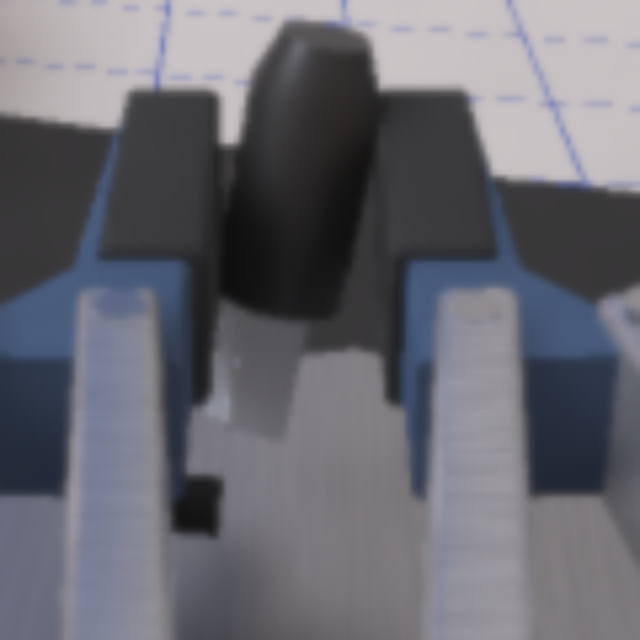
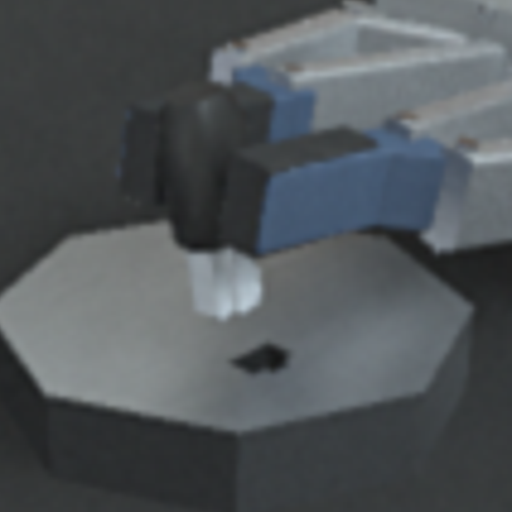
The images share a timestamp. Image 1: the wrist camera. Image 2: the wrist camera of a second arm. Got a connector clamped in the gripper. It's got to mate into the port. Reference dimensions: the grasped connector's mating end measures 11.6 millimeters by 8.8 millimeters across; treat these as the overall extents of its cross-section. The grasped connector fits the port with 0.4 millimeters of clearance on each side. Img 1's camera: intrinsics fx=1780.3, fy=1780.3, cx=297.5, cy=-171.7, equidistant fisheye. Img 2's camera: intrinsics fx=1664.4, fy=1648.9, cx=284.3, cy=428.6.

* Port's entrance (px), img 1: (189,503)
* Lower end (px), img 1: (254,414)
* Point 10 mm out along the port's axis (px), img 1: (194,430)
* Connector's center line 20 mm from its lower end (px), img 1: (286,248)
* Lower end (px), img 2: (228,302)
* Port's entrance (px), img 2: (261,358)
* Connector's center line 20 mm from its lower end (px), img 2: (214,210)
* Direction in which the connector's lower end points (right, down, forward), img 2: [0.12, 0.84, 0.53]
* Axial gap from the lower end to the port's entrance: 11.1 mm
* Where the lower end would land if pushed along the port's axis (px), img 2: (228,352)
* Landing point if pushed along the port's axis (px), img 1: (246,495)
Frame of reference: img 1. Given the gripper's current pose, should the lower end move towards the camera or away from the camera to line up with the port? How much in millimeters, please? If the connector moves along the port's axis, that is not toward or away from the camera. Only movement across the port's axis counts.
2.7 mm towards
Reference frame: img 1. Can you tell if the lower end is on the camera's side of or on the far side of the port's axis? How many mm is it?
2.7 mm to the far side
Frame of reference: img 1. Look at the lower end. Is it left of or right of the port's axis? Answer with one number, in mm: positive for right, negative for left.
6.3
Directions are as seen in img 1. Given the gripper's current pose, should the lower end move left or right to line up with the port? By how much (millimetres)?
6.3 mm left
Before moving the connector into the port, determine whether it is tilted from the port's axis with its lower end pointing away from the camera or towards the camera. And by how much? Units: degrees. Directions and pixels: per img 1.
7 deg towards
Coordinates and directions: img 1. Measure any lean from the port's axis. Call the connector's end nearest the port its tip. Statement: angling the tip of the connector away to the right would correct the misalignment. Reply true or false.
true
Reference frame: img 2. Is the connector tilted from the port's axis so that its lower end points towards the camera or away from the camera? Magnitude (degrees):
1 deg away
